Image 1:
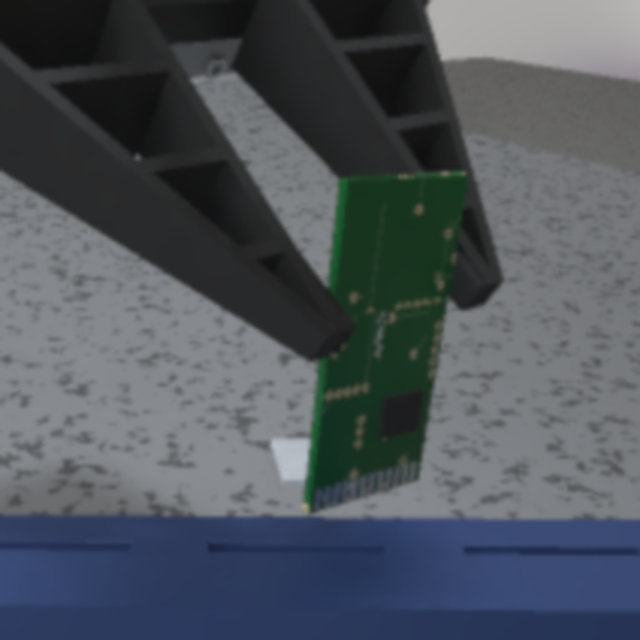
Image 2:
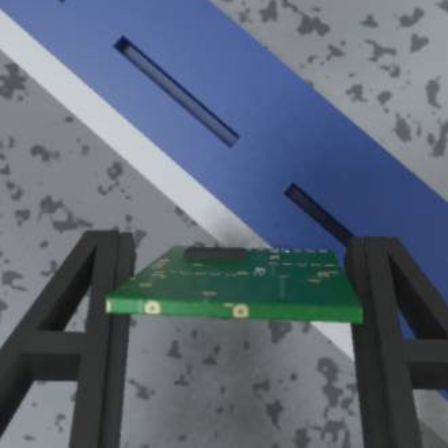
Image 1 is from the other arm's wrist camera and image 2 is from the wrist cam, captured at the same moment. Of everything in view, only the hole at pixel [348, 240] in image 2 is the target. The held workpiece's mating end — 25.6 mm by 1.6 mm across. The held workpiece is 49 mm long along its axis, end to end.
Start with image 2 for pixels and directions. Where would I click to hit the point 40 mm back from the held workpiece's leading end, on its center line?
(237, 295)
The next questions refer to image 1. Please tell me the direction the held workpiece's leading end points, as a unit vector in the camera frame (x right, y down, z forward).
[-0.06, 0.90, 0.43]
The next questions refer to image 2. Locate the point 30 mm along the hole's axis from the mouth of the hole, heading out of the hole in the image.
(392, 256)
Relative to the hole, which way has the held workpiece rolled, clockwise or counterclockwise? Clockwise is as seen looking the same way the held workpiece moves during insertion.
Counterclockwise
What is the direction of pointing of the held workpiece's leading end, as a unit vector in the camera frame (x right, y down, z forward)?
[0.11, 0.09, 0.99]
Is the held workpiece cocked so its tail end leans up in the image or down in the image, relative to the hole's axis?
Down
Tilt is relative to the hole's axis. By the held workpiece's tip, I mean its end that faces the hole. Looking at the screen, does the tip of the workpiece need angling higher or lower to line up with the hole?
Lower
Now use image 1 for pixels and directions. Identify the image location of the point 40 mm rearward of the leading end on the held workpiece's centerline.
(398, 239)
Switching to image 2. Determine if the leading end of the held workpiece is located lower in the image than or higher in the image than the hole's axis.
Lower
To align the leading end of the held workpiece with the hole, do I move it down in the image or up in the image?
Up
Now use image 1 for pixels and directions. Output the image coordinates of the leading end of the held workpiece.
(362, 495)
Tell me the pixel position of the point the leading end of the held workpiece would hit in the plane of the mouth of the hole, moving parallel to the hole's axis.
(361, 508)
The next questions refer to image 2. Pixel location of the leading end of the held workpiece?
(253, 252)
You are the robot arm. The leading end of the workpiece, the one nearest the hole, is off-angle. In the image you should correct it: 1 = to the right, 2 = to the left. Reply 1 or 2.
2
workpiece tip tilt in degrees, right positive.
6
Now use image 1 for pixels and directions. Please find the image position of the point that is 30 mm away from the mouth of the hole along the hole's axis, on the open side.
(309, 360)
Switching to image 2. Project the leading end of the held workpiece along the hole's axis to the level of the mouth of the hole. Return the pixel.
(252, 251)
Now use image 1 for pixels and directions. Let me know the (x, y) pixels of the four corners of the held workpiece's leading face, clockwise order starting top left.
(301, 511), (411, 478), (418, 481), (308, 515)
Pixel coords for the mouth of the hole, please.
(297, 547)
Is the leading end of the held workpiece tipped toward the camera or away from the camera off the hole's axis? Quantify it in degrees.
Toward, 6°
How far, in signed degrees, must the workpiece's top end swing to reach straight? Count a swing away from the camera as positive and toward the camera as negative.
-6°
